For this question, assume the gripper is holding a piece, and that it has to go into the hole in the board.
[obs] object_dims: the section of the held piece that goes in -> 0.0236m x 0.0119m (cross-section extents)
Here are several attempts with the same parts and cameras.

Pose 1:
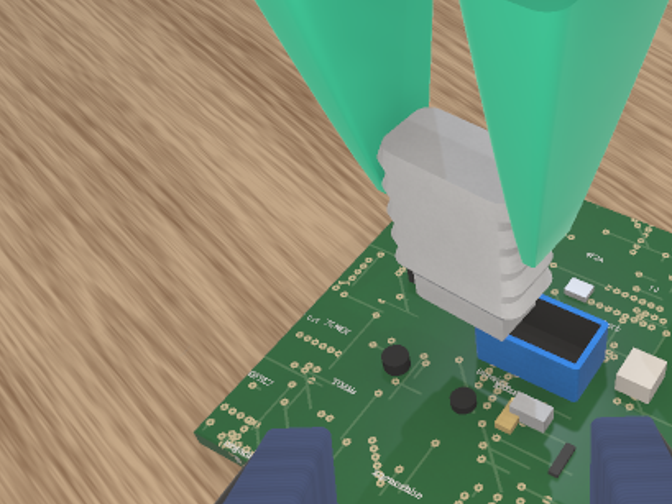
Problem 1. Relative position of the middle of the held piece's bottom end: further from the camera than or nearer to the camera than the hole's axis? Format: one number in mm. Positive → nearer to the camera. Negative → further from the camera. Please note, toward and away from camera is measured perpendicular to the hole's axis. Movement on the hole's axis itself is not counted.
1.5
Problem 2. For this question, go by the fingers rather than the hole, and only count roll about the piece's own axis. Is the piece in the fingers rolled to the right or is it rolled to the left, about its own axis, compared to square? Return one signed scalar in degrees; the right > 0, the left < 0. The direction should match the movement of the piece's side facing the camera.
0
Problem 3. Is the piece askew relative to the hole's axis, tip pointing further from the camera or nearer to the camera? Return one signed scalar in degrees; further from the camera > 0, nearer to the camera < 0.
0
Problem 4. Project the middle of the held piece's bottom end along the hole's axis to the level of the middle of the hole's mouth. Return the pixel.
[478, 330]
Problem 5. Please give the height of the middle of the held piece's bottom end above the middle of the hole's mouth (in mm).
10.0 mm

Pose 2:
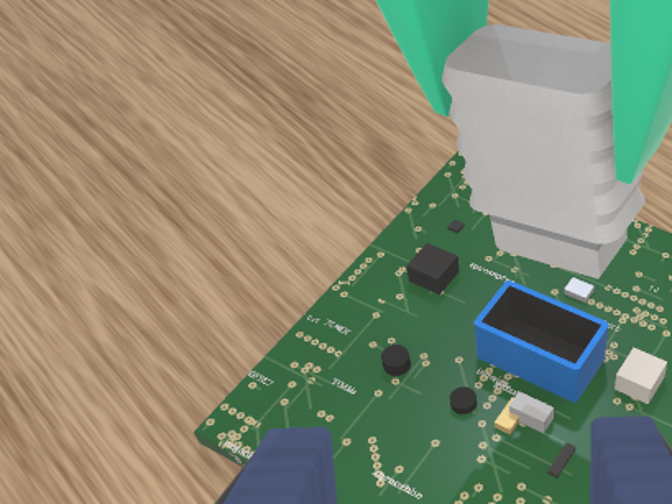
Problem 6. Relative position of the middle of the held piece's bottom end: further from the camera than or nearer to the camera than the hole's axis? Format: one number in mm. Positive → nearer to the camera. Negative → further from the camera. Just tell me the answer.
3.9
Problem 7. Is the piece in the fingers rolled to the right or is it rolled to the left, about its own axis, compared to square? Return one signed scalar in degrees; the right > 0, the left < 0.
0
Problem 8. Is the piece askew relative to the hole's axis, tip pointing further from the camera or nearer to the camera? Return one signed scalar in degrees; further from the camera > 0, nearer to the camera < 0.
-5
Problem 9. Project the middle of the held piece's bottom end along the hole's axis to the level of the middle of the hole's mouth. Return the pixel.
[558, 337]
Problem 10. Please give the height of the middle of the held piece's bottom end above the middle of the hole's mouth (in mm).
29.3 mm

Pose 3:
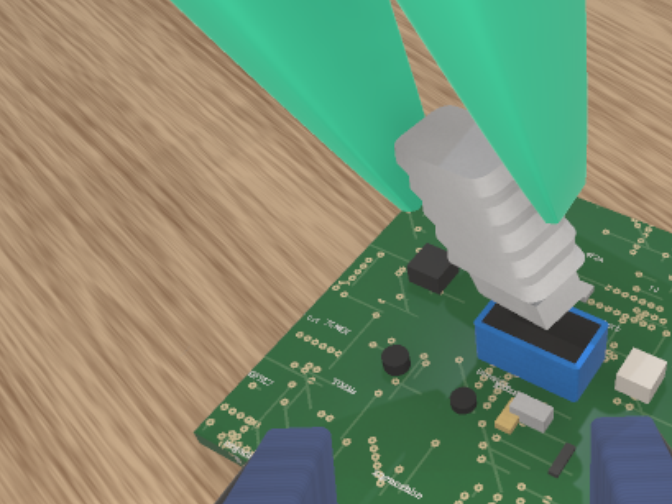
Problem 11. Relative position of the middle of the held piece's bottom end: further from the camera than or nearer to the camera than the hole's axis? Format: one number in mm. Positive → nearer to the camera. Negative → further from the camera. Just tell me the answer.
0.6
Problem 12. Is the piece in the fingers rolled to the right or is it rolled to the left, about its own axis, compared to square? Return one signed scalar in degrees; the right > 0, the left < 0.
-18
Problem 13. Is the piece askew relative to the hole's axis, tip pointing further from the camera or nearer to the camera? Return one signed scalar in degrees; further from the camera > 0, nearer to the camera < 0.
-7
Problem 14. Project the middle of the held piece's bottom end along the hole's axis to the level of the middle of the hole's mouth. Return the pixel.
[531, 325]
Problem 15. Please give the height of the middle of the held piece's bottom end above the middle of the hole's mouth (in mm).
10.3 mm

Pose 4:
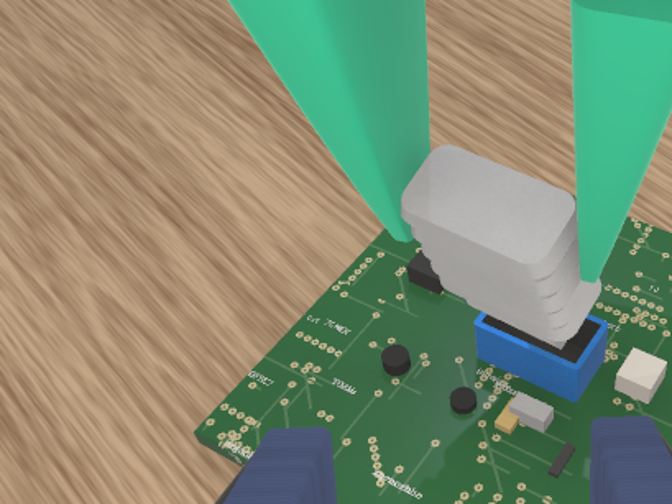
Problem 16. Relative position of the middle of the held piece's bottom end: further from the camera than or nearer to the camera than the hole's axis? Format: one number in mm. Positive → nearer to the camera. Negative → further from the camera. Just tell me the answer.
5.3
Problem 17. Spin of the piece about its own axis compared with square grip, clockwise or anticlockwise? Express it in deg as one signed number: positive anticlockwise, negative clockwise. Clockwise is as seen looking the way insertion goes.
-15
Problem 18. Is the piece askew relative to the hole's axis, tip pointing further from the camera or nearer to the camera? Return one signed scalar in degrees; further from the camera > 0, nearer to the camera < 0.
14
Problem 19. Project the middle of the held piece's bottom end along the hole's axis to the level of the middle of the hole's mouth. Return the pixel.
[529, 341]
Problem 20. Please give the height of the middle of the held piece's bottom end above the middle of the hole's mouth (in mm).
12.3 mm

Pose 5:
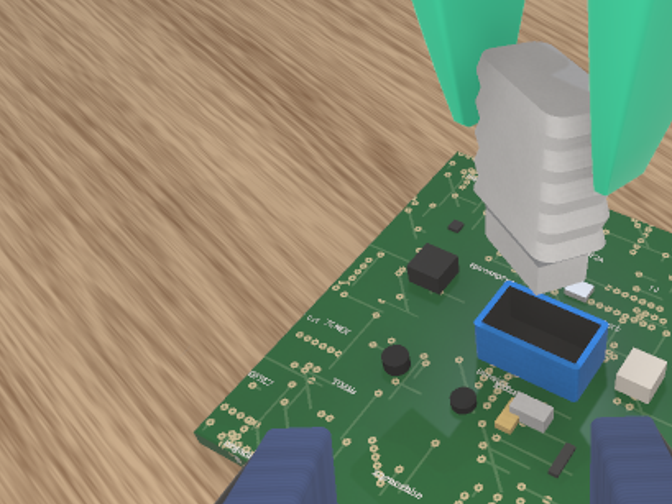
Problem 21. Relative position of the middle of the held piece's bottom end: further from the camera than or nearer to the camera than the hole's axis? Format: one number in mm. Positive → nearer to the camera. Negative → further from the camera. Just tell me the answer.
-3.6
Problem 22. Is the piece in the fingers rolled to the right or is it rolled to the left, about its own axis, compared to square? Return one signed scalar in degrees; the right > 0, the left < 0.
-20
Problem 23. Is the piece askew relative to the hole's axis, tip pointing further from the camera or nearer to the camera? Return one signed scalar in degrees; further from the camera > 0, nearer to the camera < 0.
-10
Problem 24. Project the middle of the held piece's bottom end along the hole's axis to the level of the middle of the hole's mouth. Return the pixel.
[533, 311]
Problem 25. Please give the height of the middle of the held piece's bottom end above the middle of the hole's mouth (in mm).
17.5 mm

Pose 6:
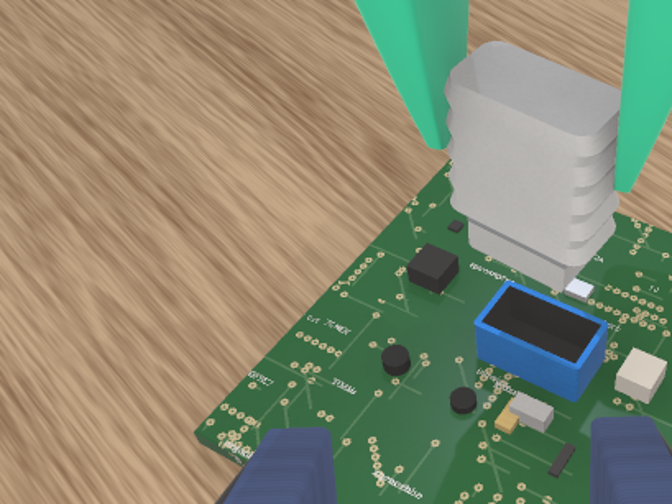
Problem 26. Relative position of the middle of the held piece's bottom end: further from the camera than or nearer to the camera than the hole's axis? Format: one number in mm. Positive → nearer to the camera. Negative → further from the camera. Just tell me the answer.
-1.2
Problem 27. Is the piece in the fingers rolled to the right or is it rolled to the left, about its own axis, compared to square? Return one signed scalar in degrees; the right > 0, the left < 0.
-16
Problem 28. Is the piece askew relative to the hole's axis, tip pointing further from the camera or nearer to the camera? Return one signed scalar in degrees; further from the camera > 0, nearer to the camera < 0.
0
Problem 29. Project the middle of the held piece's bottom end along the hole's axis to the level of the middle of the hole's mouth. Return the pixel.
[531, 319]
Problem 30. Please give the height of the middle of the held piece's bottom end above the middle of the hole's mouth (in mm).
21.8 mm

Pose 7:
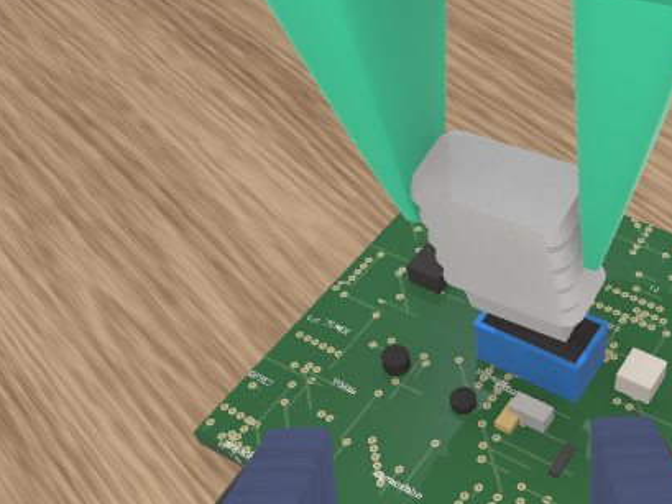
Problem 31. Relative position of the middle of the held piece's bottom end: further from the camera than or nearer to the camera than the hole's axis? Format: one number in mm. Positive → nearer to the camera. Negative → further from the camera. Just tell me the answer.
3.9
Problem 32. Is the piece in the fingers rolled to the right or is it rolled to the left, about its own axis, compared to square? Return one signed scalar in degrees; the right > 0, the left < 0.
-7
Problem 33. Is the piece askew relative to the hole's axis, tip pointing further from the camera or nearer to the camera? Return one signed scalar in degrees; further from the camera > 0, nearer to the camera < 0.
8
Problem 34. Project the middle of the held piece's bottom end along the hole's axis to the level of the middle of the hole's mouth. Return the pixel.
[531, 336]
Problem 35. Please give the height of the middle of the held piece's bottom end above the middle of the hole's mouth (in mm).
11.4 mm

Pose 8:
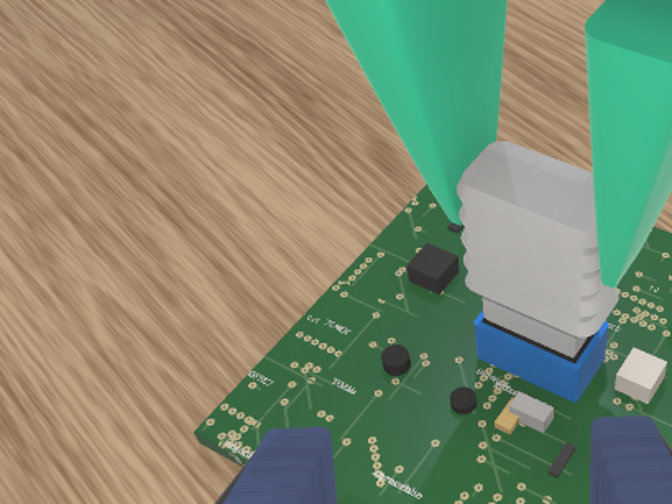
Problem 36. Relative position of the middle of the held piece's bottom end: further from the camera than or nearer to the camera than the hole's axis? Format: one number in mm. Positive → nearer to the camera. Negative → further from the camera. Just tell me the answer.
0.0
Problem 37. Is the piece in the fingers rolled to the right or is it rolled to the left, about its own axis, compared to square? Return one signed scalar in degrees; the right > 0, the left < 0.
0
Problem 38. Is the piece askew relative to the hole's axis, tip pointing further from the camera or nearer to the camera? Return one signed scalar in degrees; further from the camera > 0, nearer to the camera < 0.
0
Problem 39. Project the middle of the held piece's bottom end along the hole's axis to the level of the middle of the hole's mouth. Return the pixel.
[541, 323]
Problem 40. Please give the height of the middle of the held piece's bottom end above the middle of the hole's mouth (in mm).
0.6 mm
